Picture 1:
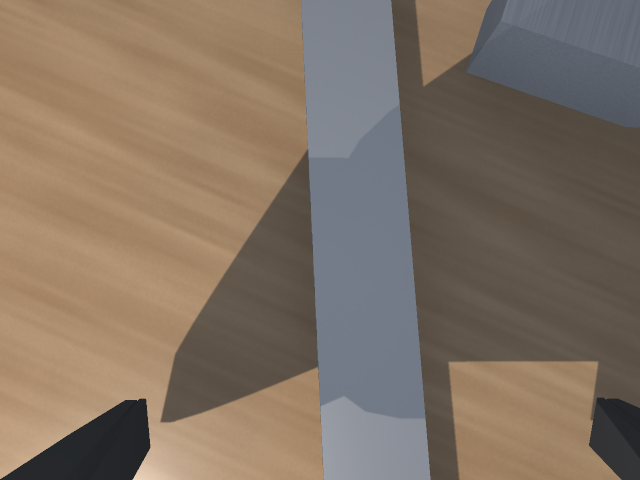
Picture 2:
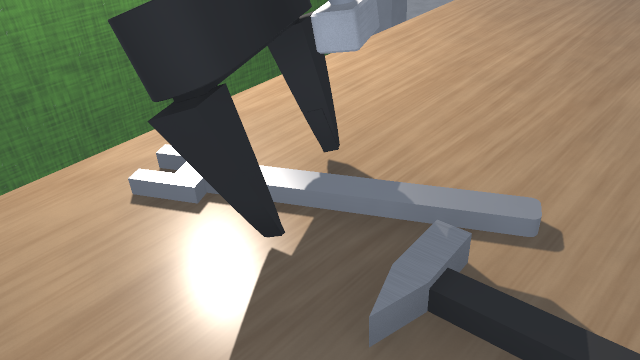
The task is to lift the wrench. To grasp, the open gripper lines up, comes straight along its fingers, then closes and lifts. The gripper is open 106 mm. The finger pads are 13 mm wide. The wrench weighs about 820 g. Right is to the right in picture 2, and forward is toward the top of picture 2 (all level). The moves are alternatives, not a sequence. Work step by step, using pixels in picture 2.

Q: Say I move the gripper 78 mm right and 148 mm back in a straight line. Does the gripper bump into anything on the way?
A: Path of the gripper's tip: [306, 187] to [467, 358]
Height above the table: 8 mm to 8 mm
After 57 mm, a finger hits the wrench at [377, 183].
Answer: Yes

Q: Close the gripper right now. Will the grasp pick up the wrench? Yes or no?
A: Open fingertips: [276, 233] and [331, 151]
Their height above the table: 8 mm
Way in: clear.
The fingers overlap it by 9 mm from their tips.
Width at the pads: 24 mm
Once gripped, the pads press on it head-on.
Weight: about 820 g
Center of mass: [306, 188]
The pads can hold that.
Answer: Yes
